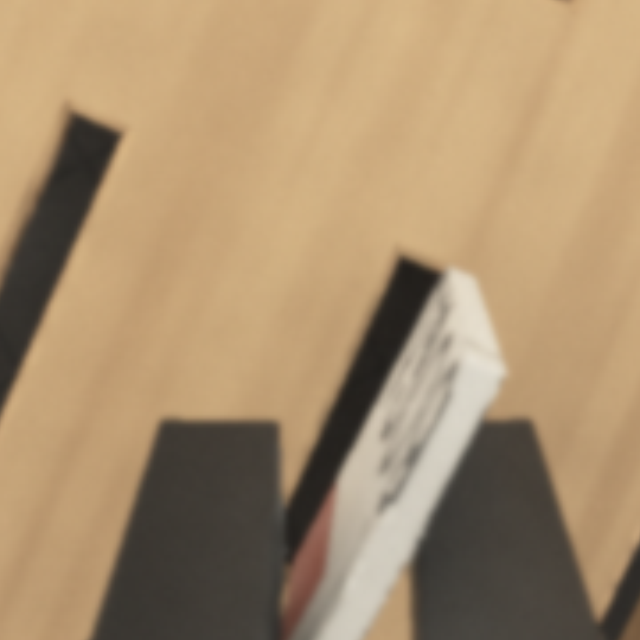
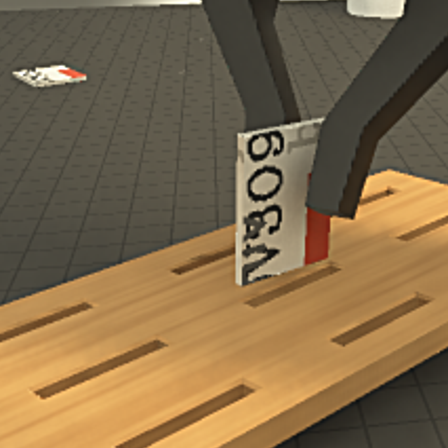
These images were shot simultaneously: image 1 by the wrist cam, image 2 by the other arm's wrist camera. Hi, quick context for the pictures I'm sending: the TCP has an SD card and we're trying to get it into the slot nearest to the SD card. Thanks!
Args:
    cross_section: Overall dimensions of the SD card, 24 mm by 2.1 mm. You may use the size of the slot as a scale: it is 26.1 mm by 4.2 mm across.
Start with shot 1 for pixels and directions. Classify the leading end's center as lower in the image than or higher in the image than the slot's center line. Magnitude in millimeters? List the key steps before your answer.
Leading end at [384, 422], slot at [353, 429]
Gap along the axis ≈ 3.2 mm
Pushed straight in, it lands at [380, 412]
Its miss has a component of 16.9 px toward the top of the picture
Scale that way ≈ 13.34 px/mm
Offset = 16.9 / 13.34 = 1.3 mm
Answer: Higher, 1.3 mm

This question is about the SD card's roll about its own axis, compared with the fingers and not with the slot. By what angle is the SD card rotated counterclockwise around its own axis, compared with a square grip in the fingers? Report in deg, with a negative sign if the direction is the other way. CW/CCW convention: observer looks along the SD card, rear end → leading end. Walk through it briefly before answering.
Across its leading end, its midline runs from [370, 416] to [397, 429]
Square in the fingers, that would run from [368, 422] to [399, 422]
So it's rolled about 26° clockwise
Answer: -26

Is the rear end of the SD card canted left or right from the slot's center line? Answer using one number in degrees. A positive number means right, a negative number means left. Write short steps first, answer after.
Leading end at [384, 422]
30 mm back along its center line: [378, 560]
If it were straight, that would be at [434, 557]
The difference has a component of 56.6 px left
At about 19.61 px/mm, that's 56.6 / 19.61 = 2.9 mm
Its rear end leans asin(2.9 / 30) = 6° that way, so its leading end points right
Answer: -6

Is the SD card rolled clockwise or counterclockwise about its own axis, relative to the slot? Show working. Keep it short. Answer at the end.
Across its leading end, its midline runs from [370, 416] to [397, 429]
Matched to the slot, that would run from [370, 416] to [397, 428]
So it's rolled about 2° clockwise
Answer: Clockwise
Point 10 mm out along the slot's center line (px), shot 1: [363, 465]
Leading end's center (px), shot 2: [283, 270]
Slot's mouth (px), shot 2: [294, 283]
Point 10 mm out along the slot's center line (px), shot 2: [292, 239]
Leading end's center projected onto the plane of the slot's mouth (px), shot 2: [284, 284]
